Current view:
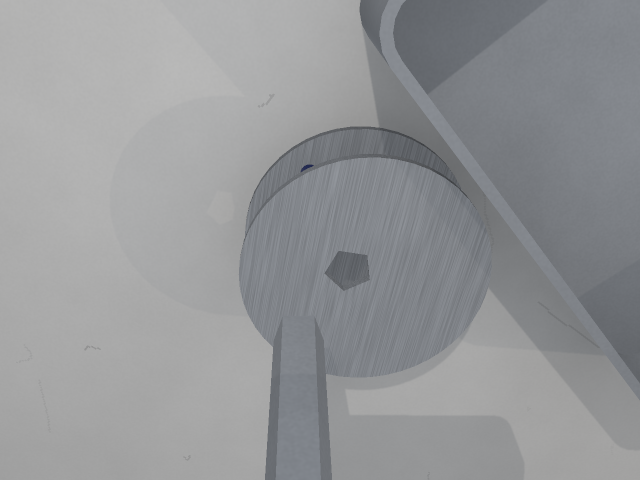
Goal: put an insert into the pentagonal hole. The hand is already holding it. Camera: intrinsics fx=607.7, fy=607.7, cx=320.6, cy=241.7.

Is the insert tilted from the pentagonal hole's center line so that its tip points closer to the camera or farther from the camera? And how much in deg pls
0°

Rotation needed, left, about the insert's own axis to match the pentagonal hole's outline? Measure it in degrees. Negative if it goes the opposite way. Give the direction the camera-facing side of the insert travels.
-10

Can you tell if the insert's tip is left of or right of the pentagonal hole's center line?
left

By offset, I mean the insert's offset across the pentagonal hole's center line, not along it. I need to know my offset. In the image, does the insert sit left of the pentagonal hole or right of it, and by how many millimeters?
Left of it, 12 mm

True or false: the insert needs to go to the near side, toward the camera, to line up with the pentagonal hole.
False

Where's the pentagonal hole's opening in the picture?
(348, 270)

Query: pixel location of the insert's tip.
(298, 333)

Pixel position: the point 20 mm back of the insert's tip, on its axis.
(298, 401)

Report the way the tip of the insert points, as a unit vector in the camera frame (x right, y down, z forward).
[-0.03, -0.45, 0.89]

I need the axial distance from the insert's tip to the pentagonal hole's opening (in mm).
29

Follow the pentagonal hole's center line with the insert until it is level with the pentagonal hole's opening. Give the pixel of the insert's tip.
(297, 263)

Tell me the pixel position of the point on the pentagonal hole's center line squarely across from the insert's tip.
(360, 340)

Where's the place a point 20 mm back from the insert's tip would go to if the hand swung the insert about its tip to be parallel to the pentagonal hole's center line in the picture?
(299, 401)
